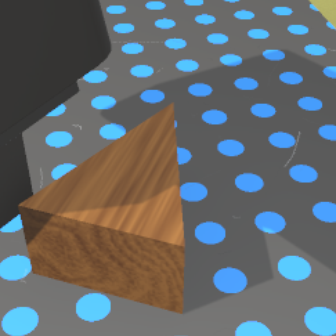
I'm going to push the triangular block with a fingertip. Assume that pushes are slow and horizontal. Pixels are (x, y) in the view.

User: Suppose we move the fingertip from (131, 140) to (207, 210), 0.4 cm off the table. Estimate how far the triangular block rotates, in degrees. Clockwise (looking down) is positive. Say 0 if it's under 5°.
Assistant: 57
